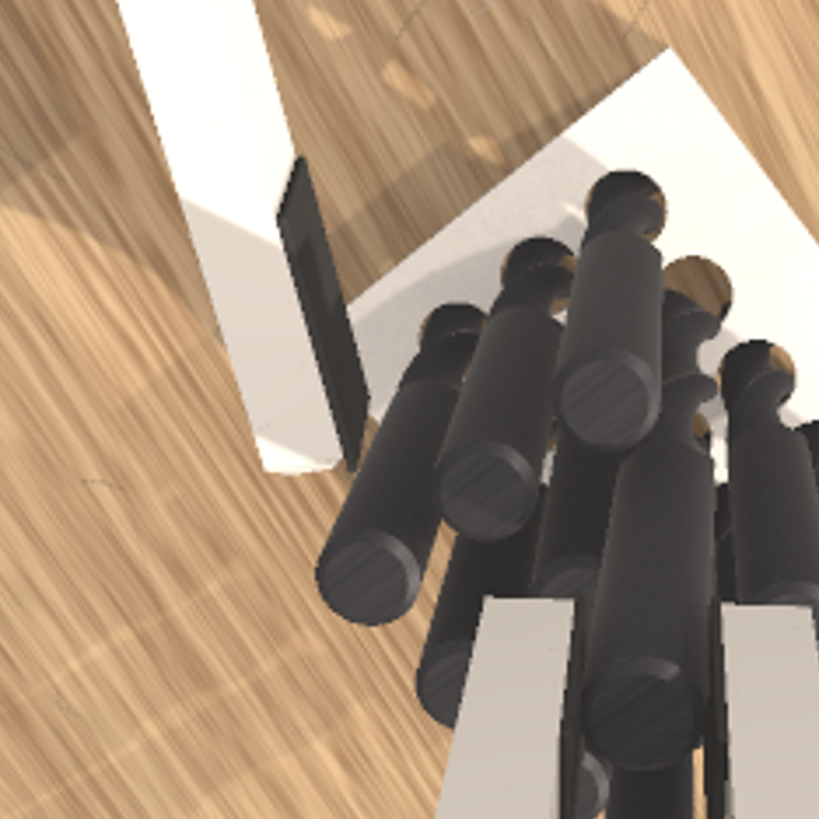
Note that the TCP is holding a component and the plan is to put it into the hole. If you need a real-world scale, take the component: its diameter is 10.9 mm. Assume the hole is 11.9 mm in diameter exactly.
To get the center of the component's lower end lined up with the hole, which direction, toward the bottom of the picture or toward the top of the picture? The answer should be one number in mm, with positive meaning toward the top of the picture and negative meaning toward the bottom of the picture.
+1
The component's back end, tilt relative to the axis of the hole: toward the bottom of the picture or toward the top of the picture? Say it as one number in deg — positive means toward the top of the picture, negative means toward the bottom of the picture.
-1
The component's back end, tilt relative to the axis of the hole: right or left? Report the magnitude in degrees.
Left, 2°
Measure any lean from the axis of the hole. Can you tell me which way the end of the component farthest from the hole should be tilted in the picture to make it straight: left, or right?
Right
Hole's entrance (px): (692, 296)
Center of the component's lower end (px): (683, 314)
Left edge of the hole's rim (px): (651, 296)
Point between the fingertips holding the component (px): (645, 675)
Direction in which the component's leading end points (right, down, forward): [0.05, -0.43, 0.90]
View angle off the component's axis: 16°
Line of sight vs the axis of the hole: 14°
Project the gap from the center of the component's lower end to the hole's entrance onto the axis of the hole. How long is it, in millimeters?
Unclear when looking along the axis: about 1 to 30 mm. A look from the side would settle it.
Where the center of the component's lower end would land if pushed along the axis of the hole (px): (683, 300)
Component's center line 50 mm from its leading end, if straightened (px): (686, 425)
